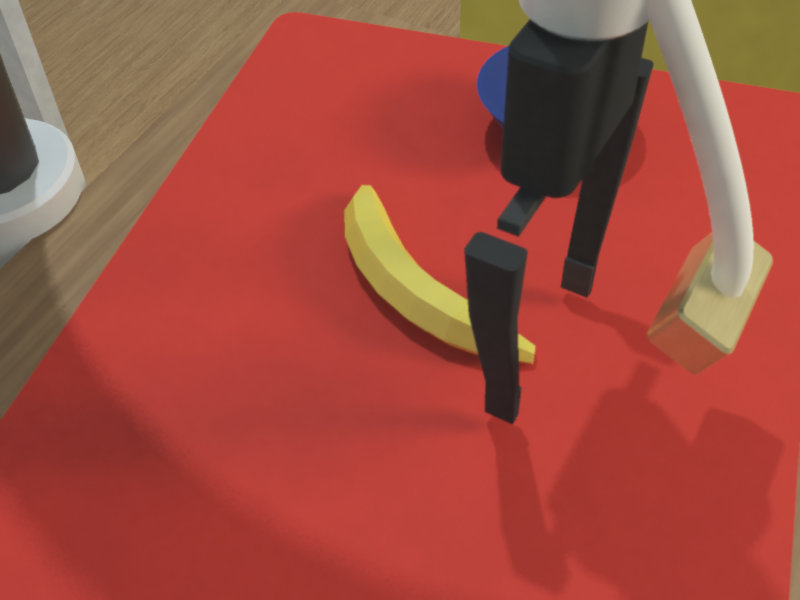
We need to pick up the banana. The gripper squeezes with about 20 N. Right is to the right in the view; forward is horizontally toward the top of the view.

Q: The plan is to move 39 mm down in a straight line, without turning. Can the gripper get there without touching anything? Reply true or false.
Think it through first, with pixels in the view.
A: Path of the gripper's tip: (540, 348) to (534, 394)
Height above the table: 7 mm to -32 mm
After 7 mm, a finger hits the table at (515, 425).
Answer: false
